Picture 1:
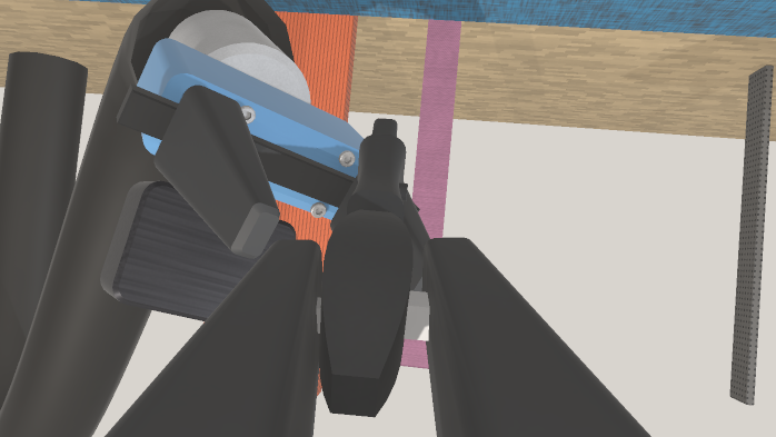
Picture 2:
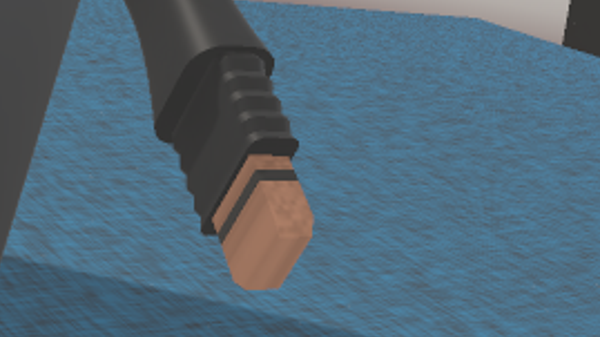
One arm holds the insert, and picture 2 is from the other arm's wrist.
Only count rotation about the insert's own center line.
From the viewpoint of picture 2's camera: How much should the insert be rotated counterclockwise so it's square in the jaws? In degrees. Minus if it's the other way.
-5
